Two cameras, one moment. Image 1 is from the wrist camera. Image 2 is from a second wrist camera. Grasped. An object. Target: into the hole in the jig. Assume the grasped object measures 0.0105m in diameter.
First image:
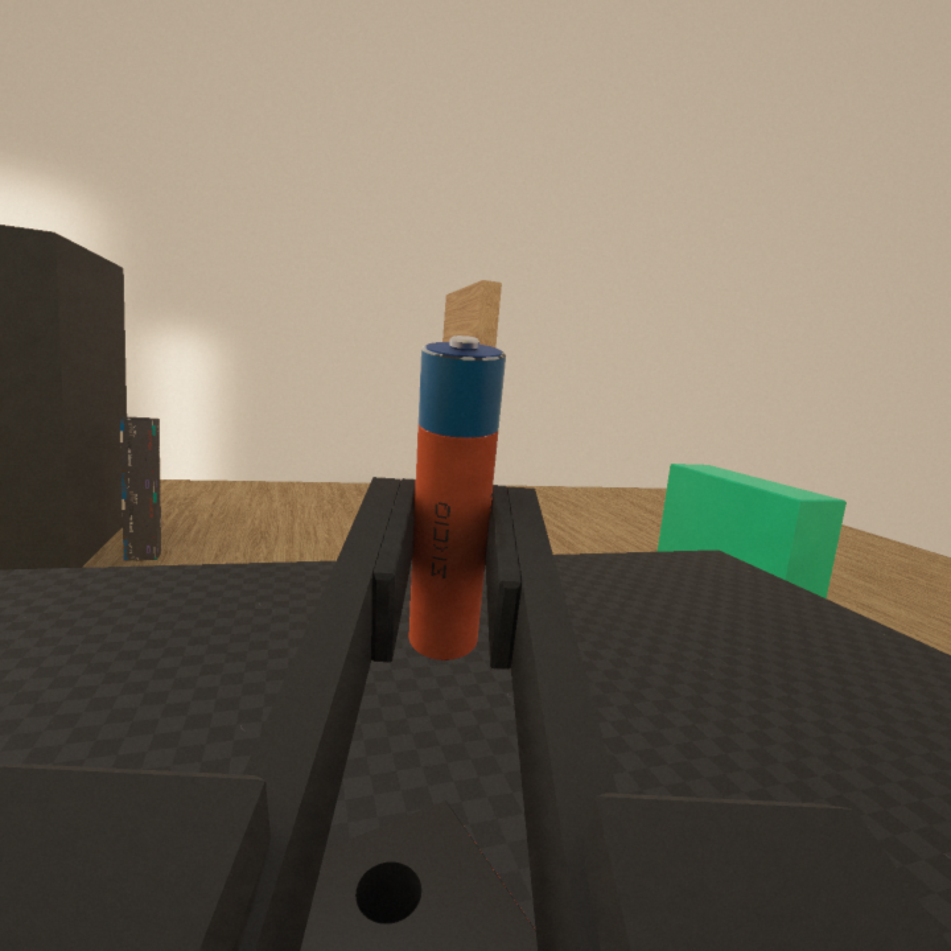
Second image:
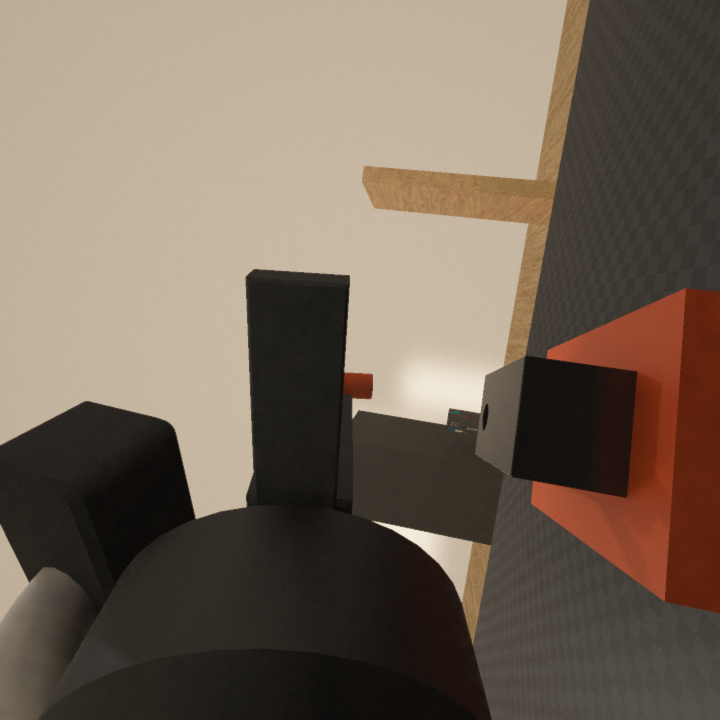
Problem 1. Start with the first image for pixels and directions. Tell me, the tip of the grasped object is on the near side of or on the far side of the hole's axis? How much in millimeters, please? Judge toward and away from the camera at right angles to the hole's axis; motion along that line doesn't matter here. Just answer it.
0 mm
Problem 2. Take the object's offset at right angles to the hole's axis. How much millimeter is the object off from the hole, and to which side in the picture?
6 mm to the right
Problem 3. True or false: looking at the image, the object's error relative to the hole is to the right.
True
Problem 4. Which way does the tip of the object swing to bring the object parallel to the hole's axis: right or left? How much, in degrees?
left, 1°
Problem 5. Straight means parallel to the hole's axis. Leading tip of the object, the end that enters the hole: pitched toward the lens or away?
Away
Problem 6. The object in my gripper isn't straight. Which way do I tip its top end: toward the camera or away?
Away from the camera.
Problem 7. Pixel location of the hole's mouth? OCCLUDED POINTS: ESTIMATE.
(389,891)
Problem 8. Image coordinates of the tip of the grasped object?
(443,638)
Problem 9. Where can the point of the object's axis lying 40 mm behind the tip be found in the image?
(461,380)
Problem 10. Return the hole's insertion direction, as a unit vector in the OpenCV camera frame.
[-0.09, 0.98, 0.17]
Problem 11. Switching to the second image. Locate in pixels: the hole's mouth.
(485,417)
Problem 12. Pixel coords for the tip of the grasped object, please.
(372,386)
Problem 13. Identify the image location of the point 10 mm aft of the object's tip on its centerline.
(347,385)
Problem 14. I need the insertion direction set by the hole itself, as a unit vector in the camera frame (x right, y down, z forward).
[0.98, 0.15, -0.14]
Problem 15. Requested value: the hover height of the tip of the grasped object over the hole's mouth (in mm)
46 mm
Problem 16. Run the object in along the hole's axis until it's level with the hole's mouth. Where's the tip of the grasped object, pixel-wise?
(488,405)
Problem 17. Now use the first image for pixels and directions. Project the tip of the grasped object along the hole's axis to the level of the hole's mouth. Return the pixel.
(422,893)
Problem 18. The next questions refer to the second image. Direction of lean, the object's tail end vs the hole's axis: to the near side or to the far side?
near side
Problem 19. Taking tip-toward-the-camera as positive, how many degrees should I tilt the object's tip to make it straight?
10 degrees
